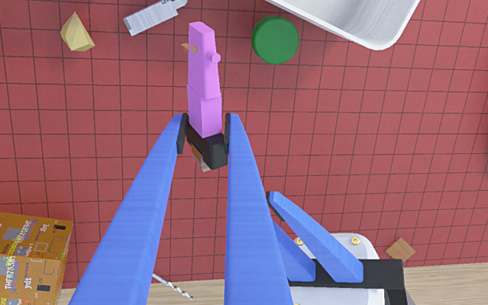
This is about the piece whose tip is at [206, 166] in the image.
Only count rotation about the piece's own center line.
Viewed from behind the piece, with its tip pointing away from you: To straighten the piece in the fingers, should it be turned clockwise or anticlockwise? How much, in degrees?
clockwise, 30°

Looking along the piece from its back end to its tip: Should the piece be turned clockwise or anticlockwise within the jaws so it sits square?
clockwise
